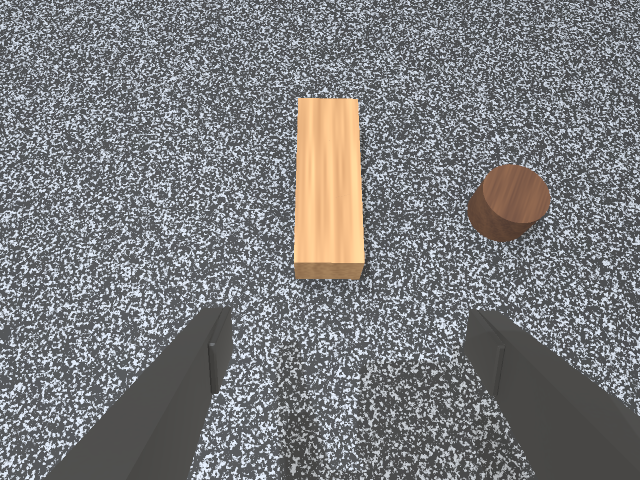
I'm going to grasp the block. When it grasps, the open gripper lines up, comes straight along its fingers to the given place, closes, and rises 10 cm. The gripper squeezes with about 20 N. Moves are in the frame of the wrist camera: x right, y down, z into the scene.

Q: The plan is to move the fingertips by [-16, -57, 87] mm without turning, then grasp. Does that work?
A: Yes.
